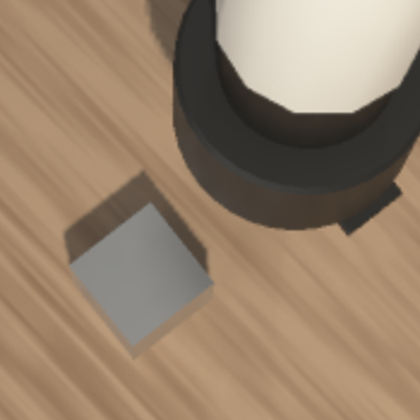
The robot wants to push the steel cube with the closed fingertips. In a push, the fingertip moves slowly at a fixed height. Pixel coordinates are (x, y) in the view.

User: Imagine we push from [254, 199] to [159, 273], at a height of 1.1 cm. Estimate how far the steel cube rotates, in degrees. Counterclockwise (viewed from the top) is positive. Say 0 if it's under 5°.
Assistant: 0
